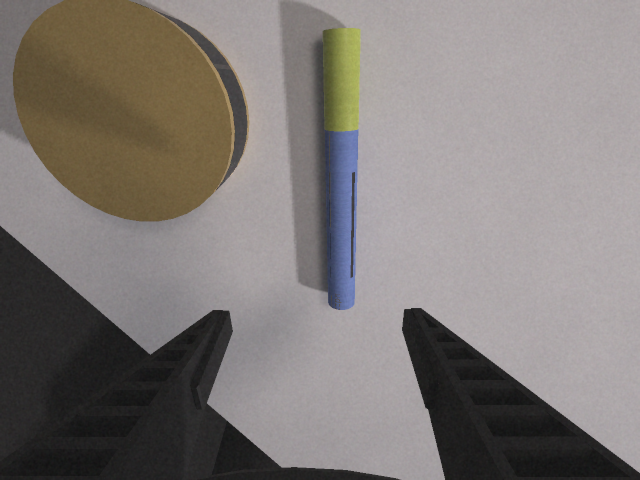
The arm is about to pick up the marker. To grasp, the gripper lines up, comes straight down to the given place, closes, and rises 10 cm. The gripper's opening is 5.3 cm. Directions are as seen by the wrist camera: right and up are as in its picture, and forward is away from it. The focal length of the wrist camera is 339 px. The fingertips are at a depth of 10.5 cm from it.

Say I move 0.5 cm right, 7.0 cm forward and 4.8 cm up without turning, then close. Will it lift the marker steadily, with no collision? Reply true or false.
true
